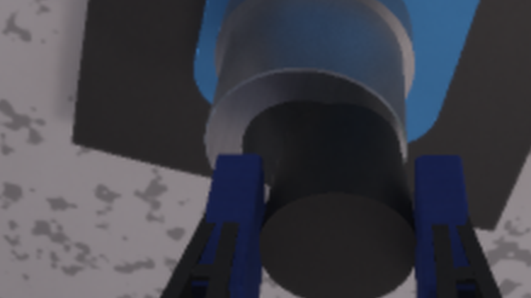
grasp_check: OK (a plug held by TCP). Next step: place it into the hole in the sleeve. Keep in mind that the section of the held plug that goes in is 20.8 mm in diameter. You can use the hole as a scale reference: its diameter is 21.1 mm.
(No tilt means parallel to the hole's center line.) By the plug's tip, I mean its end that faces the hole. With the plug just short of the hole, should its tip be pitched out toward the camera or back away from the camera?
Out toward the camera

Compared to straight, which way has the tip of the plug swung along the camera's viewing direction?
Away from the camera

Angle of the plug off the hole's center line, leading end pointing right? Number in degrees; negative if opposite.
0

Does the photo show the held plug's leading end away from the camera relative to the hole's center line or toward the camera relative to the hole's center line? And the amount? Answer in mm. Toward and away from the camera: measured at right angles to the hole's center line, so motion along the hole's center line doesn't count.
toward, 4.1 mm

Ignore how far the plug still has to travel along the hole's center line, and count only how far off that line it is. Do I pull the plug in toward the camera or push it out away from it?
Push it out away from the camera, 4.1 mm.

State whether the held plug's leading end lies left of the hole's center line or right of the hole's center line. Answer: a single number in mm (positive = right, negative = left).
5.9

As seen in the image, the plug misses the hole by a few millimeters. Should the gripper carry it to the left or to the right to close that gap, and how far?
To the left, 5.9 mm
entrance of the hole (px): (305, 150)
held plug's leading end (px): (342, 150)
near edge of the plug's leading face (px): (346, 103)
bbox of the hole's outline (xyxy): [241, 100, 369, 197]
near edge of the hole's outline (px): (308, 100)
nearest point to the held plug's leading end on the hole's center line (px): (303, 166)
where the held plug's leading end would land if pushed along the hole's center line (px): (342, 134)
